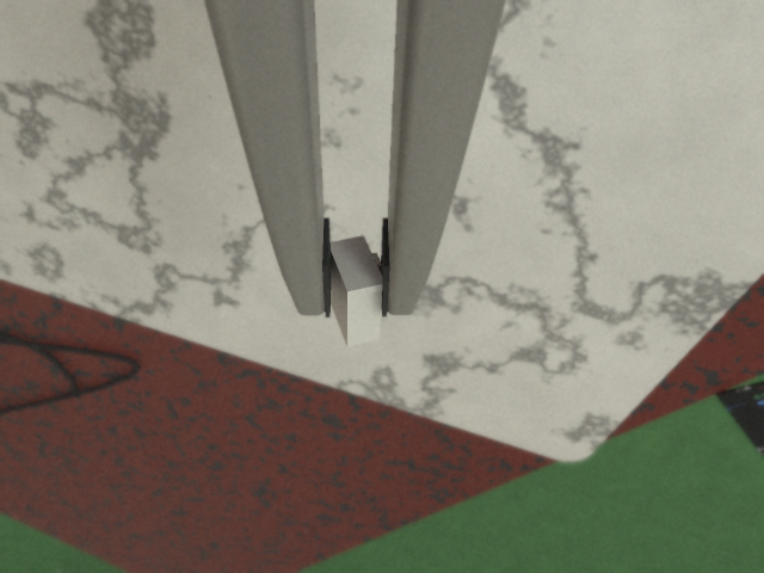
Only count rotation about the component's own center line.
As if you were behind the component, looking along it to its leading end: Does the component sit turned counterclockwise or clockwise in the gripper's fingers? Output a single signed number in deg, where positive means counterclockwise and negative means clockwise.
17

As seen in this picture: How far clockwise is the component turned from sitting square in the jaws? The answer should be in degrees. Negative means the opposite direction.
-17
